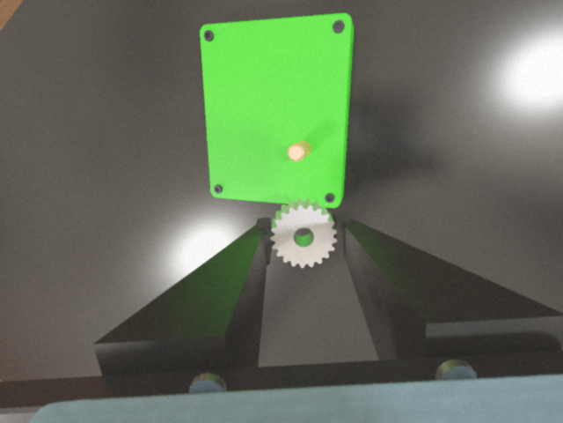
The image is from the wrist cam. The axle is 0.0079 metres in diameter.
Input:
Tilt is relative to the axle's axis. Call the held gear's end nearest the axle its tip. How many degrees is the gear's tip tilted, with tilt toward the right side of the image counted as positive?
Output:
-16°

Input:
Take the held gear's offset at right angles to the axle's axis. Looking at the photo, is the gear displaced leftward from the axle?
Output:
No

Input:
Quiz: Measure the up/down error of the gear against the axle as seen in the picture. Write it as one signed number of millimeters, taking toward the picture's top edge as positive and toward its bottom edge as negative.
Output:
-31.9 mm
